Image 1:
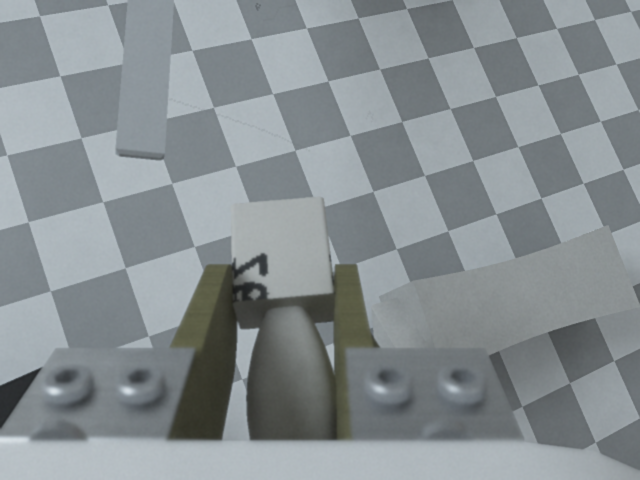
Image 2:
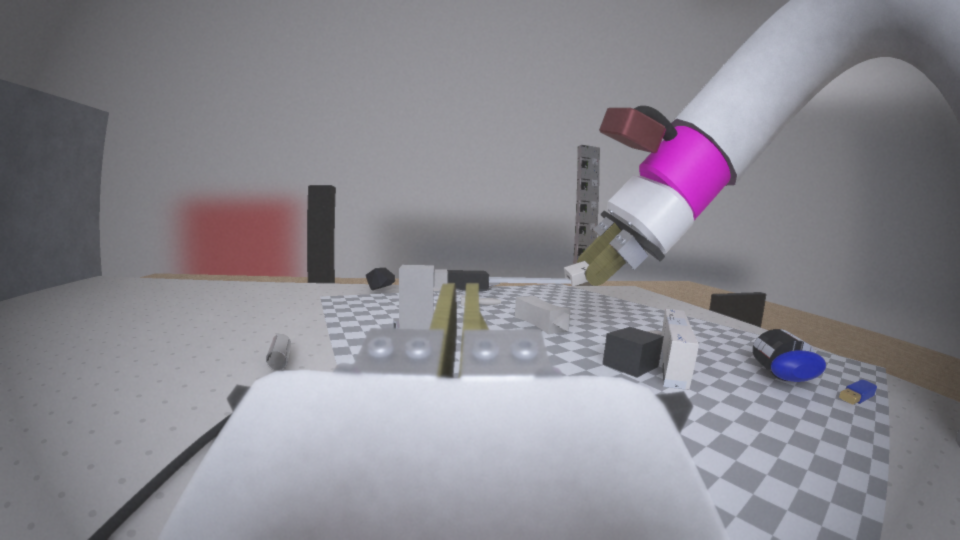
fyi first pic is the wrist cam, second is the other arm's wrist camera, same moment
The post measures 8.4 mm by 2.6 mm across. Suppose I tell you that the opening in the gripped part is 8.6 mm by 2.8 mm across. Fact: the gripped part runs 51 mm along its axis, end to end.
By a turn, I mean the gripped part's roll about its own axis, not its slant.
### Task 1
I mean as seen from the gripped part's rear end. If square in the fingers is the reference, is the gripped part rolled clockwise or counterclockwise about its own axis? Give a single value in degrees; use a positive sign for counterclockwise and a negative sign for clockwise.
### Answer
1
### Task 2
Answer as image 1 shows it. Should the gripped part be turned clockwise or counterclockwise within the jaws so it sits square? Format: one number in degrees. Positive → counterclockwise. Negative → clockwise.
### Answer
-1
